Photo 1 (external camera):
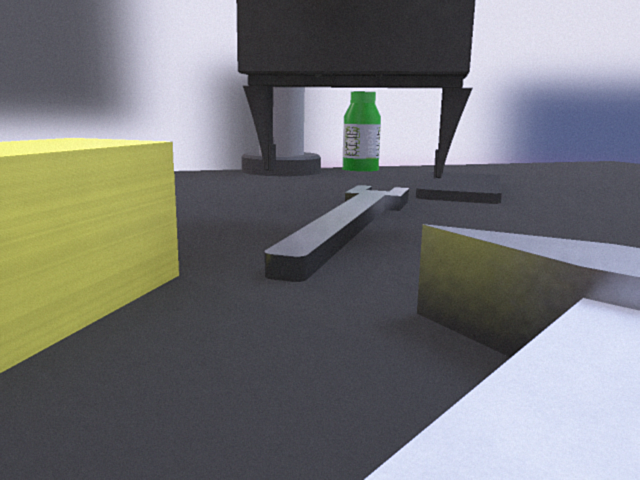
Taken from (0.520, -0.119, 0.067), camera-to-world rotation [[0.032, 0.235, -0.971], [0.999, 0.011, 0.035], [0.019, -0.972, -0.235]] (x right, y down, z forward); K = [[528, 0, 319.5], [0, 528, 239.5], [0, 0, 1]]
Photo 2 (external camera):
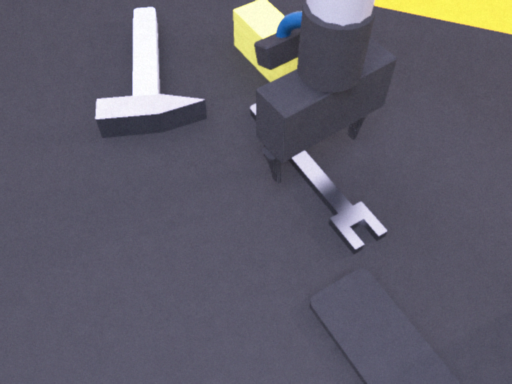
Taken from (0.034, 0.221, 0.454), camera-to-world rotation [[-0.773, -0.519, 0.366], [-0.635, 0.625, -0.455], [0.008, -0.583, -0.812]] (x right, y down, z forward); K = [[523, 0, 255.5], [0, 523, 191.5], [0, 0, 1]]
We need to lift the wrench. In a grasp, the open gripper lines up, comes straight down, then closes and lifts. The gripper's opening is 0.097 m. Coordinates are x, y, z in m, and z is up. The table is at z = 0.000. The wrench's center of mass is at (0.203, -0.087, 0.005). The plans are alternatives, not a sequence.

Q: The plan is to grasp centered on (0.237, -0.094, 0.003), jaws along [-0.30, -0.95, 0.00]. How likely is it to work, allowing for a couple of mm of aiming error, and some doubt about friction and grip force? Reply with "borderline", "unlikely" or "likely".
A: likely

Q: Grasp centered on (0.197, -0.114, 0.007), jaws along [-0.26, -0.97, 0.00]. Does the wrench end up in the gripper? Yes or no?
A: Yes

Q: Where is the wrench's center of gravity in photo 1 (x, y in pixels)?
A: (352, 215)
